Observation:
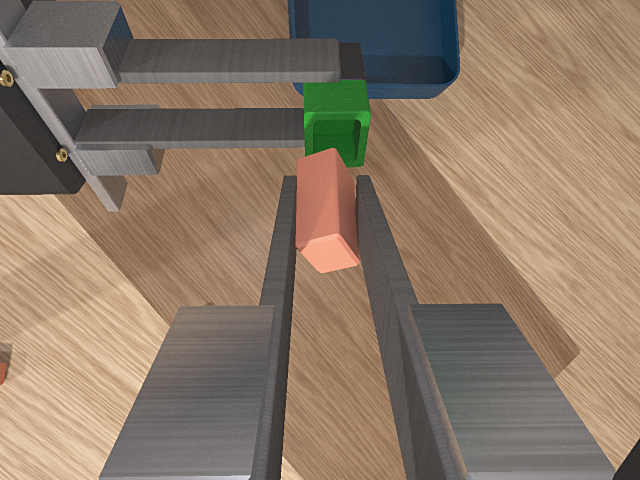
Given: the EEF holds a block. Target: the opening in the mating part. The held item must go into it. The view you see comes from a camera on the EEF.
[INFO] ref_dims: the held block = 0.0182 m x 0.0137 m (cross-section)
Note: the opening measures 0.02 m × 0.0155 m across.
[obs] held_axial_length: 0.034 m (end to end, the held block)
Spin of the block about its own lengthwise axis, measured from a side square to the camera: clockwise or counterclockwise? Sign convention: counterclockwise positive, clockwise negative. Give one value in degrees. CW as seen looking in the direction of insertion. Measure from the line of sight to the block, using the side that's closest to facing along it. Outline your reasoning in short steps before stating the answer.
Across its tip, its midline runs from (309, 174) to (342, 164)
Square to the camera, that would run from (308, 170) to (343, 168)
So it's rolled about 22° counterclockwise
So: 22
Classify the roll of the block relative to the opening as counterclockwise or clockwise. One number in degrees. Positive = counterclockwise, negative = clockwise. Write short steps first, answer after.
Across its tip, its midline runs from (309, 174) to (342, 164)
Matched to the opening, that would run from (308, 169) to (343, 169)
So it's rolled about 25° counterclockwise
So: 25
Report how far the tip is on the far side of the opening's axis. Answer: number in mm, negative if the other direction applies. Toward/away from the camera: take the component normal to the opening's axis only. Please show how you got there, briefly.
Tip at (326, 169), opening at (336, 142)
Gap along the axis ≈ 9.2 mm
Pushed straight in, it lands at (324, 149)
Its miss has a component of 5.6 px away from the camera
Scale that way ≈ 2.12 px/mm
Offset = 5.6 / 2.12 = 2.6 mm
So: 2.6
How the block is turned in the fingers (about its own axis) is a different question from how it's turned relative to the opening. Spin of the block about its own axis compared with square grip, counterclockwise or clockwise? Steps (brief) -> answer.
Across its tip, its midline runs from (309, 174) to (342, 164)
Square in the fingers, that would run from (308, 169) to (343, 169)
So it's rolled about 25° counterclockwise
So: counterclockwise
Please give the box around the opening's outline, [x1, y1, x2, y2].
[312, 119, 361, 163]
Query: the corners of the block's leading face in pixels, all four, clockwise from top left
(299, 158), (333, 147), (351, 179), (319, 188)
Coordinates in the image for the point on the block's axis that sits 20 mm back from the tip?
(327, 218)
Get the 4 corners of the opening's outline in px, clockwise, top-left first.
(312, 120), (361, 119), (356, 162), (313, 163)
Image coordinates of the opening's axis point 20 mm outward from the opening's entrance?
(339, 189)
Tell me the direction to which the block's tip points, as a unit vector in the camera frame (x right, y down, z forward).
[-0.01, -0.84, 0.54]
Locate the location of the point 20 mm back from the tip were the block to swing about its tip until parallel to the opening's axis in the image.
(328, 219)
